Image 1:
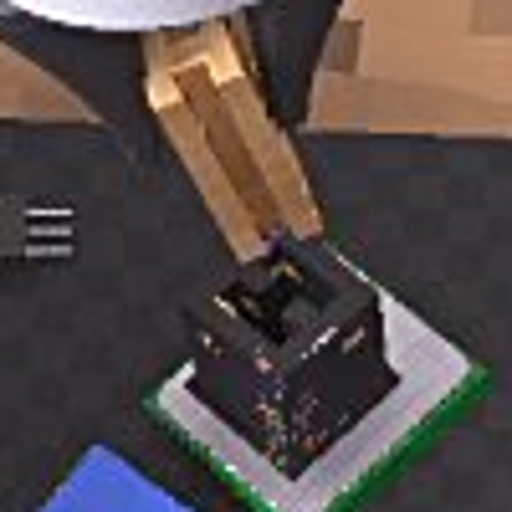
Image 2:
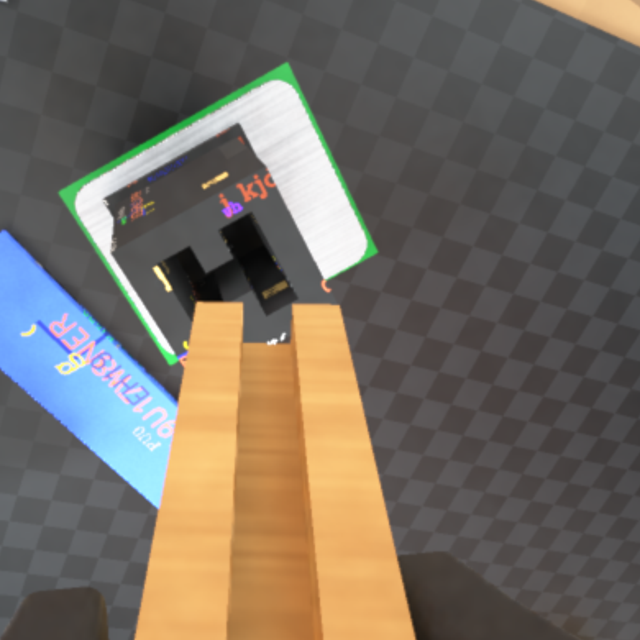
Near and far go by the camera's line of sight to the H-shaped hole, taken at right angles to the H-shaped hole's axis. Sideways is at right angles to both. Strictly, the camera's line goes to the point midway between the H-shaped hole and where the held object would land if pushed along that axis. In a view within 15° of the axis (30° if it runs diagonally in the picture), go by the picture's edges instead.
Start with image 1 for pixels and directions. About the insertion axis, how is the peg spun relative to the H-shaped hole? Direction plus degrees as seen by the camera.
CW 28°
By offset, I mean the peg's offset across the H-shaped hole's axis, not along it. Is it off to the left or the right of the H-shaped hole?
right
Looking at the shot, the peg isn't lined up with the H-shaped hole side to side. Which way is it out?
Right
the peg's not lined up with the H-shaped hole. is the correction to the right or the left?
to the left
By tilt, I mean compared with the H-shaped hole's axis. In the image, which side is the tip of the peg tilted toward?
Right
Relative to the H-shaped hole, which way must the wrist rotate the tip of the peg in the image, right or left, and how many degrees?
Left, 9 degrees
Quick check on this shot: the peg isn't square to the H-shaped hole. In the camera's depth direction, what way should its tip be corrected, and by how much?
Toward the camera, 7°
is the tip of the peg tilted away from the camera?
yes
